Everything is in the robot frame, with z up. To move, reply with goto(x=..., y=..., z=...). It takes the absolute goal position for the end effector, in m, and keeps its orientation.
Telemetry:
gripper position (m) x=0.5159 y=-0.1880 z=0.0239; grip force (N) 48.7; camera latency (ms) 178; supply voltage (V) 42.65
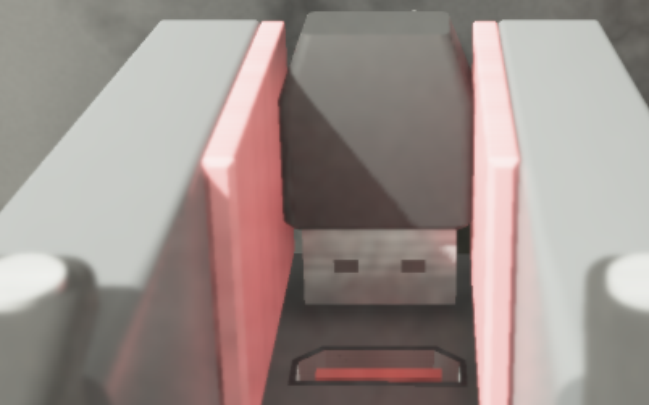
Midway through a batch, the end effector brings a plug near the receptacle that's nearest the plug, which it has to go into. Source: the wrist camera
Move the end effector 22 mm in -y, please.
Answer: goto(x=0.5159, y=-0.2100, z=0.0239)
